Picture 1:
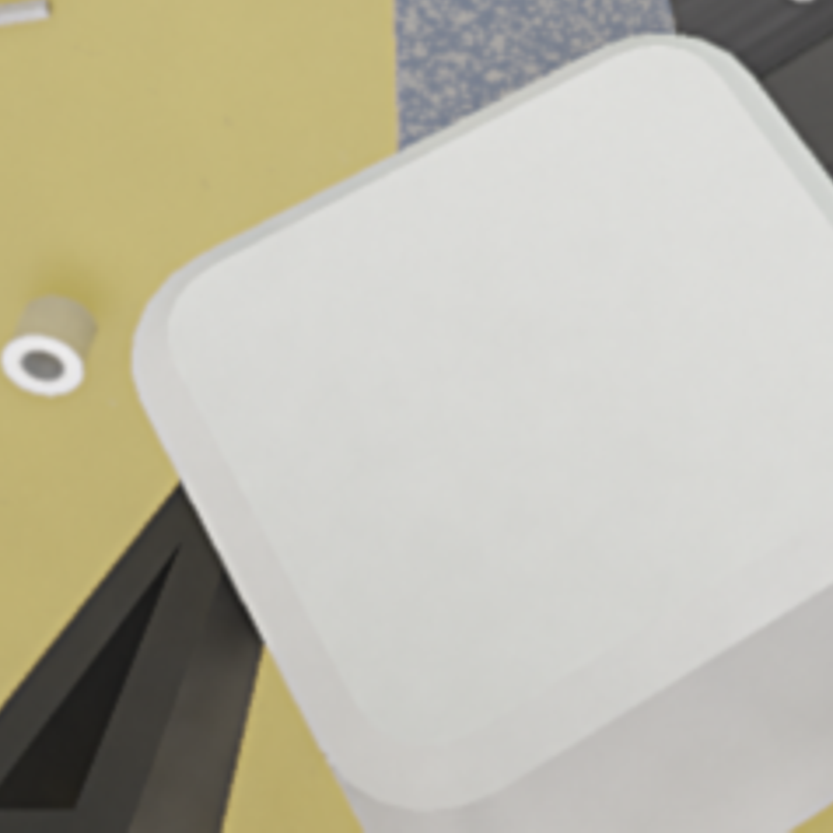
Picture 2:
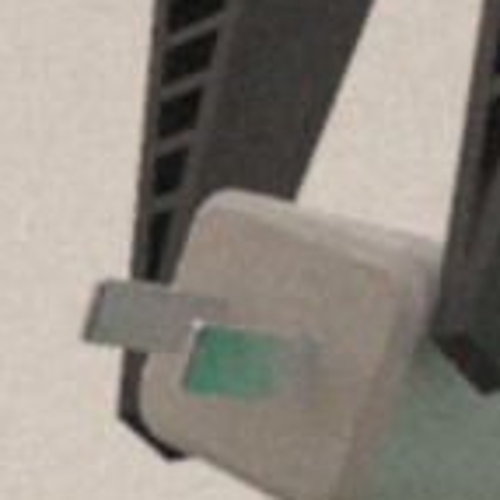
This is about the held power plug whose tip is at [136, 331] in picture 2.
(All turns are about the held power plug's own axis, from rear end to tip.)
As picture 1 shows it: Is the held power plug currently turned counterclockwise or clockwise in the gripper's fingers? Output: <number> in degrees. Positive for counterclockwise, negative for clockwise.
+31
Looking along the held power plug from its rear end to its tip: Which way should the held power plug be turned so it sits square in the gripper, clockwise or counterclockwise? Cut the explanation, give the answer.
Clockwise
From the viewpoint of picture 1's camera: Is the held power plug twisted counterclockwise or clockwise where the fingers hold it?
Counterclockwise
